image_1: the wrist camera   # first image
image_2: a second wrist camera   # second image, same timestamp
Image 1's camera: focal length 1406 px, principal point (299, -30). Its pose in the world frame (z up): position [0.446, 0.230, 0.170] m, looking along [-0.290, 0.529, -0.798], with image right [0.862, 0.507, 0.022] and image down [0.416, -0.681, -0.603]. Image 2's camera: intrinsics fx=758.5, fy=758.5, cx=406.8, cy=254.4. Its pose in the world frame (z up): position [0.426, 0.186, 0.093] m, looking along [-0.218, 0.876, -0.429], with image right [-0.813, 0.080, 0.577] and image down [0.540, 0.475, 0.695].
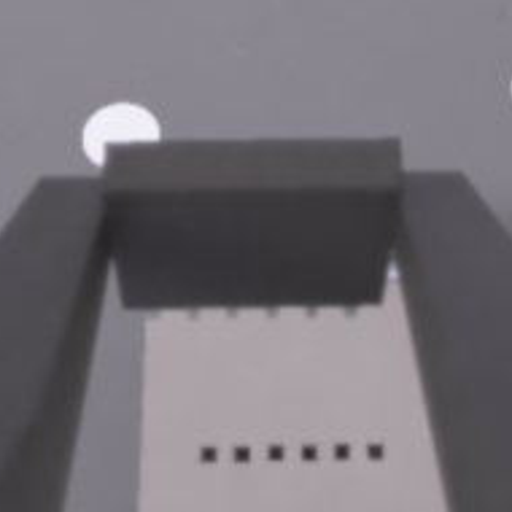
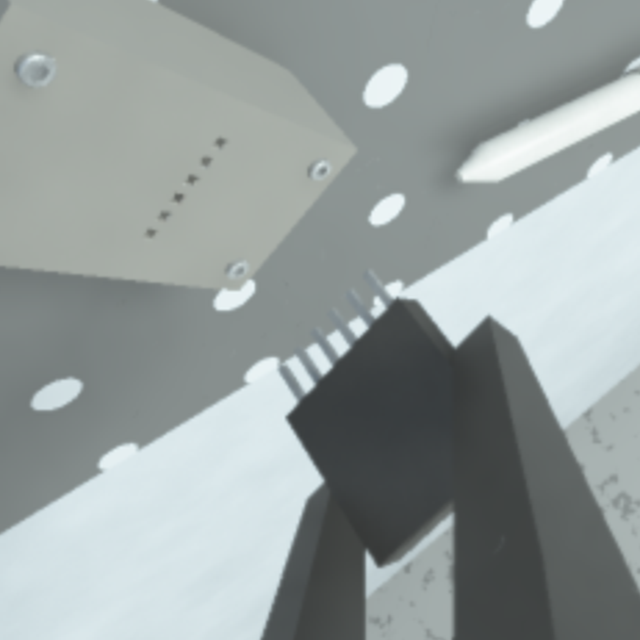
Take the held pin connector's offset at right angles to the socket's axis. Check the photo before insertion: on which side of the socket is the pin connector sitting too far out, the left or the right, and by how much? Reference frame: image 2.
The right, 5.1 mm
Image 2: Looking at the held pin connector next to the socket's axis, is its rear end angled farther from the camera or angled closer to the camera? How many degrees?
Closer, 1°
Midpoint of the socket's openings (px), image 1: (293, 452)
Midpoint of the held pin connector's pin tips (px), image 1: (252, 312)
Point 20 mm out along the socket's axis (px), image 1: (297, 382)
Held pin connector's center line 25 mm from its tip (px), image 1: (252, 184)
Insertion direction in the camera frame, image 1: [-0.02, 0.60, 0.80]
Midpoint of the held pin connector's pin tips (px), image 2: (323, 321)
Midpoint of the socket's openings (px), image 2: (184, 190)
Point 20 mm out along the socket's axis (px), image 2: (253, 290)
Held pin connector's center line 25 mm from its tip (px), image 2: (436, 483)
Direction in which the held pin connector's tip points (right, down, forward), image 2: [-0.56, -0.70, 0.45]
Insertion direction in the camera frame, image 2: [-0.58, -0.69, 0.43]
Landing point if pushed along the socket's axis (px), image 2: (216, 173)
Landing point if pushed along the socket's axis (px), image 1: (253, 424)
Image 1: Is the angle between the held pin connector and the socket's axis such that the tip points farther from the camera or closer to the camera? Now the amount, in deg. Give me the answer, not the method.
Farther, 1°
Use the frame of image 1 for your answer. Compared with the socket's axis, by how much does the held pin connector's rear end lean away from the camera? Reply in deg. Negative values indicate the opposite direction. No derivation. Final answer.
-1
